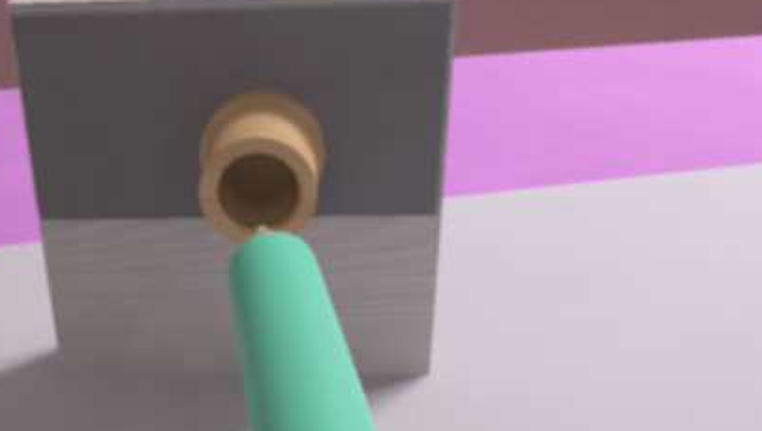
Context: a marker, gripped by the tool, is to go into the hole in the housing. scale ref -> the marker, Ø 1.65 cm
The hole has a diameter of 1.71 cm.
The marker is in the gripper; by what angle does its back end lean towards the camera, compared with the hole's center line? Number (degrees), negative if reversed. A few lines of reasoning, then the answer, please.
Leading end at [261, 230]
50 mm back along its center line: [292, 353]
If it were straight, that would be at [250, 361]
The difference has a component of 9.6 px nearer to the camera
At about 5.46 px/mm, that's 9.6 / 5.46 = 1.8 mm
Its back end leans asin(1.8 / 50) = 2° that way, so its leading end points further from the camera
=> 2
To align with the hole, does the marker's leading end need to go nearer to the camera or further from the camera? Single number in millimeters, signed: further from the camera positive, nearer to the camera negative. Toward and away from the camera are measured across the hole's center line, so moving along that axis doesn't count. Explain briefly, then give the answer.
Leading end at [261, 230], hole at [258, 193]
Gap along the axis ≈ 7.6 mm
Pushed straight in, it lands at [262, 215]
Its miss has a component of 21.5 px further from the camera
Scale that way ≈ 4.48 px/mm
Offset = 21.5 / 4.48 = 4.8 mm
=> -4.8
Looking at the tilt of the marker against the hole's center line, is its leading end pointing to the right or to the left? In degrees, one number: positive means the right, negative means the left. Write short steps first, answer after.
Leading end at [261, 230]
50 mm back along its center line: [292, 353]
If it were straight, that would be at [250, 361]
The difference has a component of 40.8 px to the right
At about 6.43 px/mm, that's 40.8 / 6.43 = 6.3 mm
Its back end leans asin(6.3 / 50) = 7° that way, so its leading end points to the left
=> -7
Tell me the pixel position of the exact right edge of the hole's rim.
[299, 197]
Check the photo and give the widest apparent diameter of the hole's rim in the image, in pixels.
83
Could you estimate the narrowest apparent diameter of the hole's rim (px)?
77
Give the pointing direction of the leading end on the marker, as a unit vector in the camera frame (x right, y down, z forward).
[-0.06, -0.47, 0.88]
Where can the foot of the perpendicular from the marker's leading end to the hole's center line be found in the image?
[256, 208]
